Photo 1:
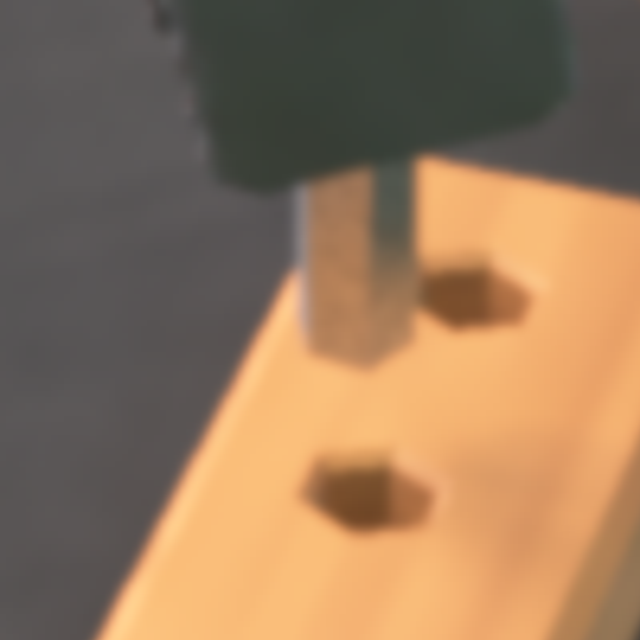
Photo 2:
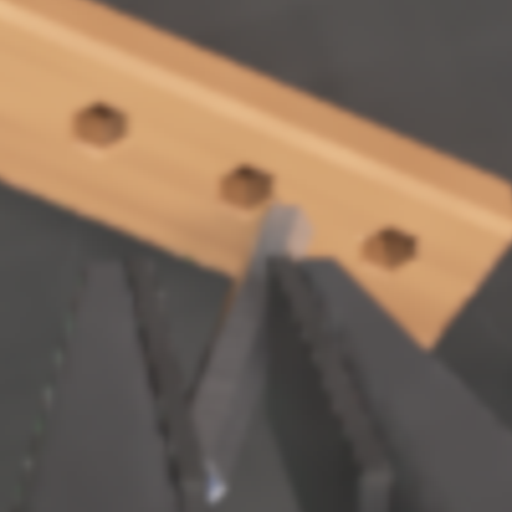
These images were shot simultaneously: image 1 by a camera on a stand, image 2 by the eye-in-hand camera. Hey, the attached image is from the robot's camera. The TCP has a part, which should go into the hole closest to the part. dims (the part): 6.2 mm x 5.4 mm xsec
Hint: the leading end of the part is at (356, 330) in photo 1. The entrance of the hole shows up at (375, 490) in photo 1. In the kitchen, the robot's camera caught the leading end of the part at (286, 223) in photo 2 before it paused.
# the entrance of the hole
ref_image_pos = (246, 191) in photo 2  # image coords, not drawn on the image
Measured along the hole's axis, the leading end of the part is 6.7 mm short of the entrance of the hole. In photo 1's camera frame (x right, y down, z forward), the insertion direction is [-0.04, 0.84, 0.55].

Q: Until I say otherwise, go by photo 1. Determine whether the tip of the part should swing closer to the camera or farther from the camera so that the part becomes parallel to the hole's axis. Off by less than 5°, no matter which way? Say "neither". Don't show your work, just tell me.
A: closer
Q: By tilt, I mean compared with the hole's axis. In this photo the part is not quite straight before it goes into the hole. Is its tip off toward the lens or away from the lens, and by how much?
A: Away from the lens, 15.3°
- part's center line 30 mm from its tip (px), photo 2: (227, 380)
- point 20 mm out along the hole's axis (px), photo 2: (255, 303)
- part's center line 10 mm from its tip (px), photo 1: (358, 194)
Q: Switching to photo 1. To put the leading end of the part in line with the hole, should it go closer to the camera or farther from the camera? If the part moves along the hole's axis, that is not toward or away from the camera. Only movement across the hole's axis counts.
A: closer
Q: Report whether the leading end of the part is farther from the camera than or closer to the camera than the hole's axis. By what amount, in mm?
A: farther, 4 mm
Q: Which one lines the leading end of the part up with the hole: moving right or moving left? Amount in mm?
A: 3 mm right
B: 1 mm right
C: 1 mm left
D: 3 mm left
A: B
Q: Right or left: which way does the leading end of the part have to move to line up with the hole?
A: right
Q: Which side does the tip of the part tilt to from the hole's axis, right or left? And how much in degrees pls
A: right, 2.0°
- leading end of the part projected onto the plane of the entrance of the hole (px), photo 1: (348, 443)
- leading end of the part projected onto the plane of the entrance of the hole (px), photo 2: (282, 188)
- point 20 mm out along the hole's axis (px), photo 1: (399, 147)
